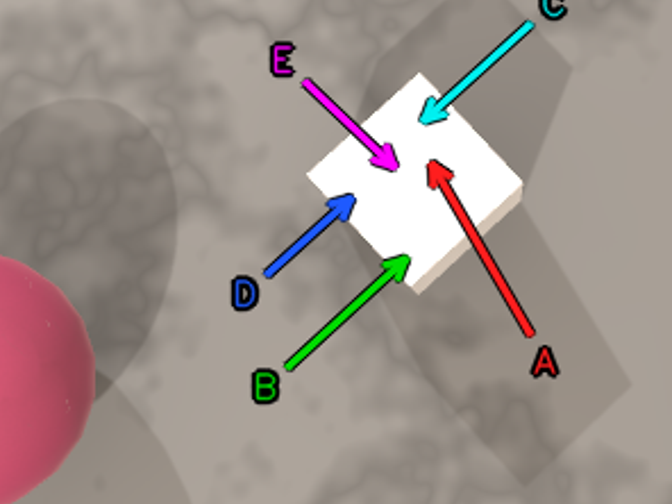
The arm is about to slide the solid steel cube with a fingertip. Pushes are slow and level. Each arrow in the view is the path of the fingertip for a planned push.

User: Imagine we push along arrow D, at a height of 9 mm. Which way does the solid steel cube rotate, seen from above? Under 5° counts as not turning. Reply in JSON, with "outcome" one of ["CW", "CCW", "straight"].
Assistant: {"outcome": "CW"}
